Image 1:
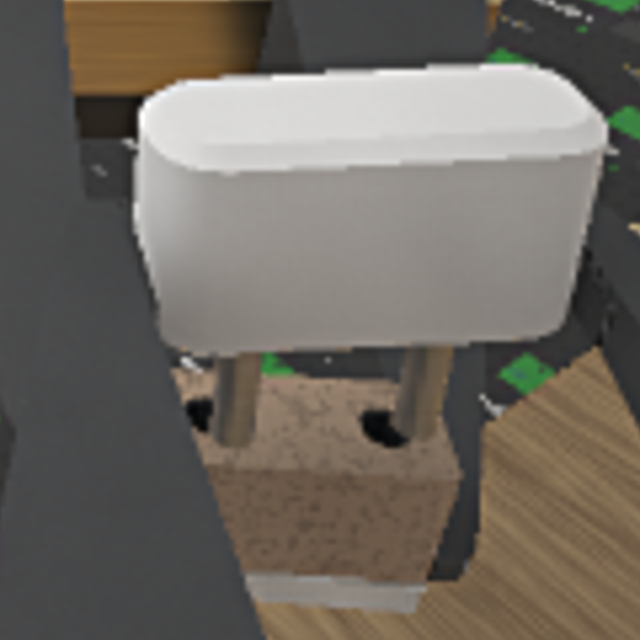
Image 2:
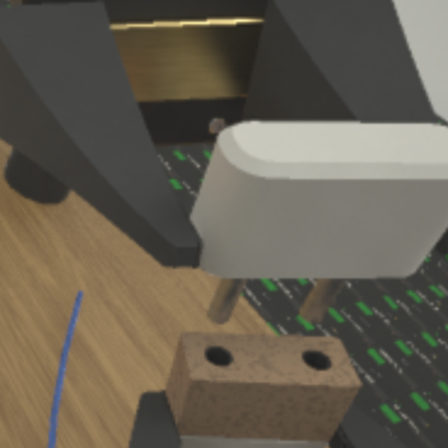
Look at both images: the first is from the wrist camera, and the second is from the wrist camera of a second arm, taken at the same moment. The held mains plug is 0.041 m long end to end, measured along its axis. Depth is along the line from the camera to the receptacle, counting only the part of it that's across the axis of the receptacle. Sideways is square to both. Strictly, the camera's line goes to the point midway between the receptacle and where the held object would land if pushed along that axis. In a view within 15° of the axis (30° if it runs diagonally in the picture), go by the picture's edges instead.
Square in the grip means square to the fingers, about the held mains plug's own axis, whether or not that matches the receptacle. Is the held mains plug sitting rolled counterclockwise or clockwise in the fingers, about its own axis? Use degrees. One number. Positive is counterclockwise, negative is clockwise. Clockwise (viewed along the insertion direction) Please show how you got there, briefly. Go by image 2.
Across its leading end, its midline runs from x=206, y=317 to x=319, y=316
Square in the fingers, that would run from x=206, y=317 to x=319, y=316
So it's rolled about 0°
Answer: 0
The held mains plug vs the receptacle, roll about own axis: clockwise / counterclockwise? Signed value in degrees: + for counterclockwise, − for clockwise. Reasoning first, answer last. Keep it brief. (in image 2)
Across its leading end, its midline runs from x=206, y=317 to x=319, y=316
Matched to the receptacle, that would run from x=205, y=313 to x=322, y=321
So it's rolled about 6° counterclockwise
Answer: 6
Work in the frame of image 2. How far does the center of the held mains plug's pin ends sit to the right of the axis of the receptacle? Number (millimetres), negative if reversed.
-3.4
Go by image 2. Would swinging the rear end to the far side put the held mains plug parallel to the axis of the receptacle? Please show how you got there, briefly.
Leading end at x=263, y=317
30 mm back along its center line: x=325, y=199
If it were straight, that would be at x=312, y=190
The difference has a component of 4.2 px to the near side
At about 3.05 px/mm, that's 4.2 / 3.05 = 1.4 mm
Its rear end leans asin(1.4 / 30) = 3° that way, so its leading end points to the far side
Answer: yes
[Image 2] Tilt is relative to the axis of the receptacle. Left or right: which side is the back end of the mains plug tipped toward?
Right
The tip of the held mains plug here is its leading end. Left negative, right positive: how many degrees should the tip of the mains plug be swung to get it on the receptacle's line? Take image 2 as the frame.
5°
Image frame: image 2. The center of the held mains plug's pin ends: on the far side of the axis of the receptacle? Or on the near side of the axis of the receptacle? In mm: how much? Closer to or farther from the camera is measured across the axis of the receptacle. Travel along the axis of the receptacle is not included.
far side, 5.0 mm
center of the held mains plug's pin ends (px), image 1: x=322, y=433
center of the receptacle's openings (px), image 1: x=296, y=421
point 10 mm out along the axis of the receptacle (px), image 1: x=312, y=358
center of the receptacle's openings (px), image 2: x=267, y=358
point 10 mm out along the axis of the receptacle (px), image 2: x=282, y=322
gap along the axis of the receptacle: 5.4 mm
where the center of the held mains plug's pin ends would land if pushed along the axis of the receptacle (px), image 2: x=256, y=335
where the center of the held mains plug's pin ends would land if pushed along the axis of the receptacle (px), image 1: x=313, y=467
